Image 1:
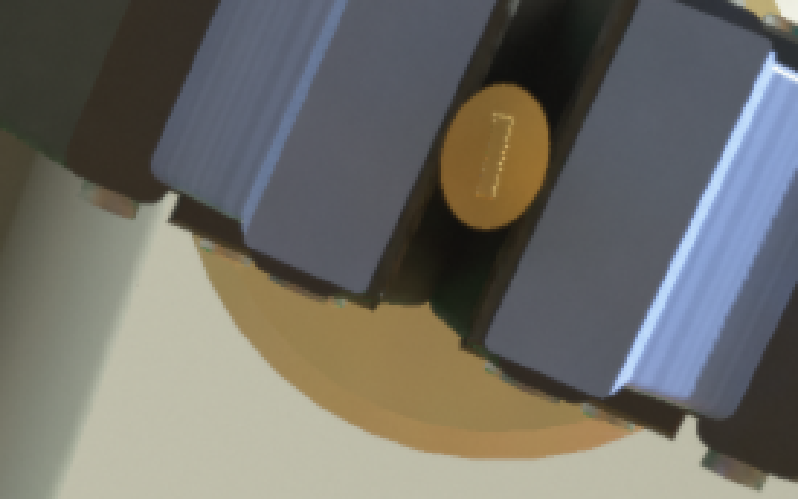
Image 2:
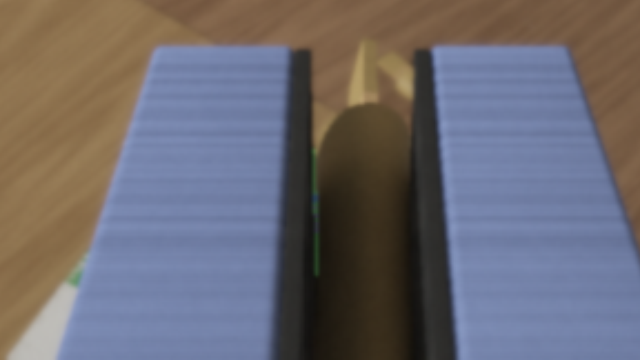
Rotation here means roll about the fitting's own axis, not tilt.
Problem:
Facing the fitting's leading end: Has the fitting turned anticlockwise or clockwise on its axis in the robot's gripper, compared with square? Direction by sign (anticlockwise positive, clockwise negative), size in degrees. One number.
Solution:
11
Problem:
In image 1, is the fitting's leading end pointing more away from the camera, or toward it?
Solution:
Toward
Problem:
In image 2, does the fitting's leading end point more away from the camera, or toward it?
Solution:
Away
